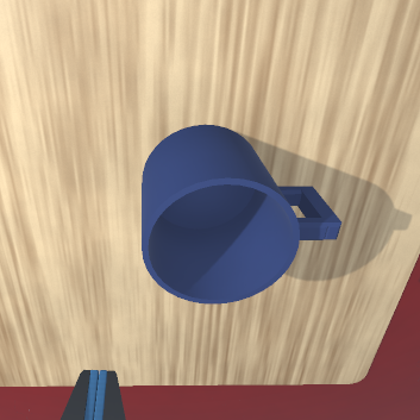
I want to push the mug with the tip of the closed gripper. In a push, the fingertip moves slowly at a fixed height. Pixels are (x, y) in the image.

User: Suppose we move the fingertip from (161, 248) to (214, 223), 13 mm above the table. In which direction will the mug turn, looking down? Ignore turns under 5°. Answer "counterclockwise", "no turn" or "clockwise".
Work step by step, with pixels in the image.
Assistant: In the image, it goes mostly right.
The center of mass is at (216, 204). Projected to the push's height, it's at (211, 189).
The push's line passes below the center of mass.
Pushing right, below the center of mass, turns it counterclockwise.
Answer: counterclockwise
